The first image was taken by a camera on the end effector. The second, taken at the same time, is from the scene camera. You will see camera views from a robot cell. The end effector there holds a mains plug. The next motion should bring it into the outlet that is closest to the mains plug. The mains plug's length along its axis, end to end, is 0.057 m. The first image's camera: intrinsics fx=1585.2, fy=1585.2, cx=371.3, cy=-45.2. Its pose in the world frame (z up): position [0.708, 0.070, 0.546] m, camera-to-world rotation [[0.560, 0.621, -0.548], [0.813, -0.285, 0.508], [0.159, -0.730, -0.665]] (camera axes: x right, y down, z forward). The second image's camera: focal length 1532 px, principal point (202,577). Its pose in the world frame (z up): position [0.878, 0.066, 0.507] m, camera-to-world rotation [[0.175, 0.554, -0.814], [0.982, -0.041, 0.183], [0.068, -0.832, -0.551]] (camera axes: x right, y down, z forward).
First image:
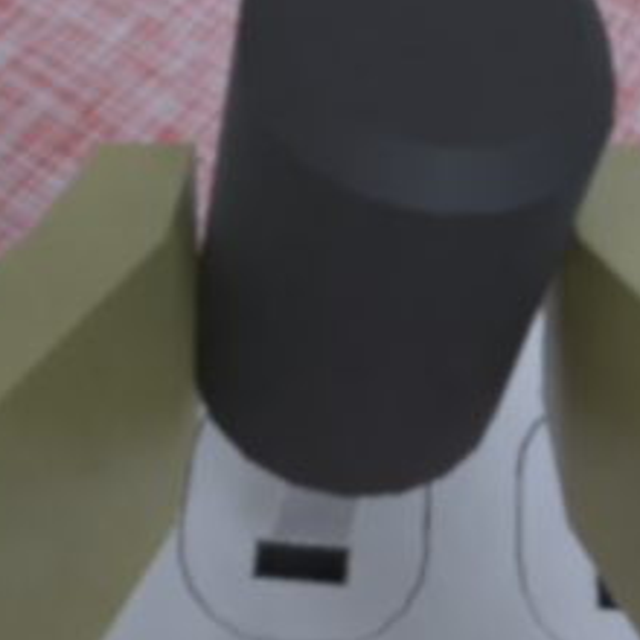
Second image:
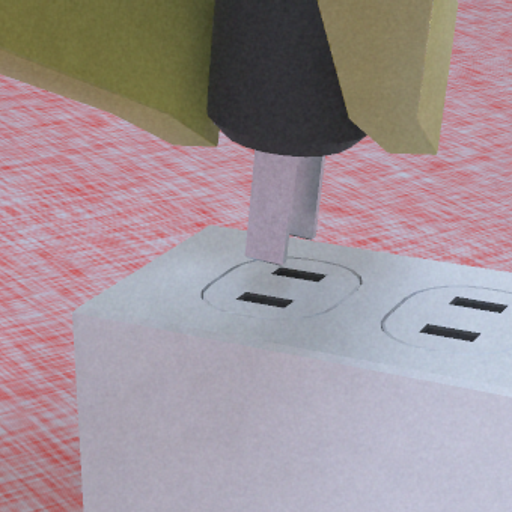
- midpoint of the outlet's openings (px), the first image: (307,496)
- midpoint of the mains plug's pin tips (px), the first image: (310,466)
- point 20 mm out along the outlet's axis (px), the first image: (318,373)
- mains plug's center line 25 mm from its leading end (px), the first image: (355,302)
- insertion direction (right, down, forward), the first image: [-0.07, 0.74, 0.67]
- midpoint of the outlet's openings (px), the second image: (282,287)
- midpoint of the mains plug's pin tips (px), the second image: (280,248)
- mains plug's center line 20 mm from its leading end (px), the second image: (294,121)
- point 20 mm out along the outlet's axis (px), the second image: (284,162)
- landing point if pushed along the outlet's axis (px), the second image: (280,288)
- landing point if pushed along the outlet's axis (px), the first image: (307,505)
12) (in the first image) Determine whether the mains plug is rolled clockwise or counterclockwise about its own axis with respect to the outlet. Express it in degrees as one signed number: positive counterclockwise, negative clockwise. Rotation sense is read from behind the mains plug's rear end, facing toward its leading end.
3.3
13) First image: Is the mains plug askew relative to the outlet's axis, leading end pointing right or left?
left
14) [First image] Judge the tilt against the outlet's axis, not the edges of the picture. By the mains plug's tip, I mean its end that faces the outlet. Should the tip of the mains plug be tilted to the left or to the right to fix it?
The tip should be tilted to the right.
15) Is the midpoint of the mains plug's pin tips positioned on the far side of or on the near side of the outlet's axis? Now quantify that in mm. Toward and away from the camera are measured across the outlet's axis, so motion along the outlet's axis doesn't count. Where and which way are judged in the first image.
0.9 mm to the near side
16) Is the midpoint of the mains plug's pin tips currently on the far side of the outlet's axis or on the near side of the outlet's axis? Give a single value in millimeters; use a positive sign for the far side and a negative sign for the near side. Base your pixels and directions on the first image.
-0.9
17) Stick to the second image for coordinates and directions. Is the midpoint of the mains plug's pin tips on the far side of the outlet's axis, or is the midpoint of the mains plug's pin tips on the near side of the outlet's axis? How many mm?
0.8 mm to the near side
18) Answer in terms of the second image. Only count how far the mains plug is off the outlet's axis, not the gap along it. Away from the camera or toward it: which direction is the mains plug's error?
Toward the camera.
